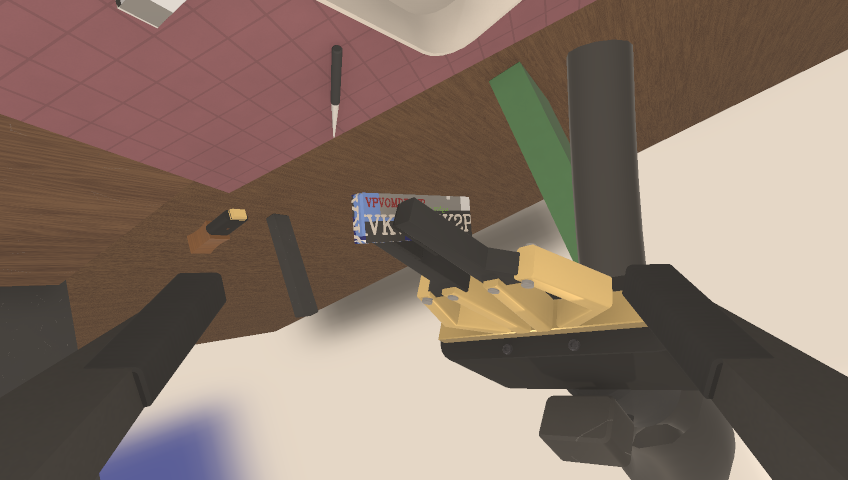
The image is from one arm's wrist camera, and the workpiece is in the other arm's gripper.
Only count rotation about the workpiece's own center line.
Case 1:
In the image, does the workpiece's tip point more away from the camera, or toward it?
toward
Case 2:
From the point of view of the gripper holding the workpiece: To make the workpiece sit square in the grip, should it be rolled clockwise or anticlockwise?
clockwise
